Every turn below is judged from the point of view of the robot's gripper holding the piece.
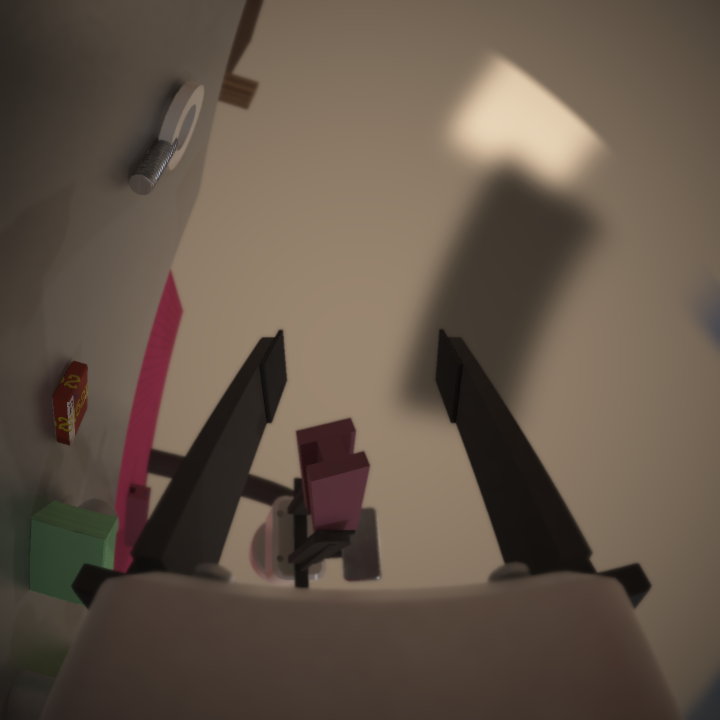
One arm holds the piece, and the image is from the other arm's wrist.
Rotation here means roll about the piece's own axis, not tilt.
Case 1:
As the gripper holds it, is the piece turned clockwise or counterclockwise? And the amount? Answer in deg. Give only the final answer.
clockwise, 15°

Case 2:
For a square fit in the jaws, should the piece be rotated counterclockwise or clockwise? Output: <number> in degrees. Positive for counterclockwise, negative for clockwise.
15
